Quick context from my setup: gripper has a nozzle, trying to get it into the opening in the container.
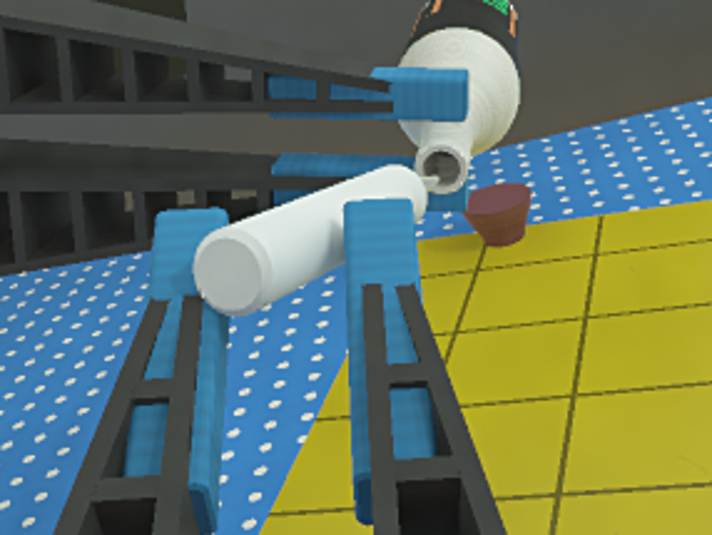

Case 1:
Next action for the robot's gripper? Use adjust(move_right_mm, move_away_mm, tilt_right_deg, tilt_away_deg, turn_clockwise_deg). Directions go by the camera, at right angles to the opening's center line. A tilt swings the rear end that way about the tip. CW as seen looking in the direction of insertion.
adjust(0.6, 3.2, 16, 7, 0)
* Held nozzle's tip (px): [435, 179]
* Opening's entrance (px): [441, 169]
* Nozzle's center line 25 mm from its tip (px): [384, 203]
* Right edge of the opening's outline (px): [460, 173]
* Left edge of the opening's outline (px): [422, 165]
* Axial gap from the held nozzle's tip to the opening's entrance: 0.0152 m
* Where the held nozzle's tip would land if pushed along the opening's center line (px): [441, 152]
